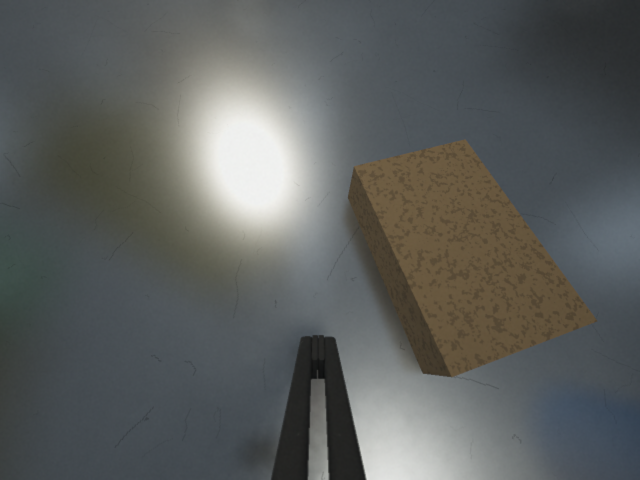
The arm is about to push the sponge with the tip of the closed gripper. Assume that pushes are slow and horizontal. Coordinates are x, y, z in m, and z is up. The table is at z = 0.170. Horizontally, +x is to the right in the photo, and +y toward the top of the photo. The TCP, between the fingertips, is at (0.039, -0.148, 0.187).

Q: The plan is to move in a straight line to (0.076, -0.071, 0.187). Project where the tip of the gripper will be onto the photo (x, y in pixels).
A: (383, 194)

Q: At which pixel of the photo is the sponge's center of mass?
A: (445, 246)

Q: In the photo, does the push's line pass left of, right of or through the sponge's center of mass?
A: Left of it

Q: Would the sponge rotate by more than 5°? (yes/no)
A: yes
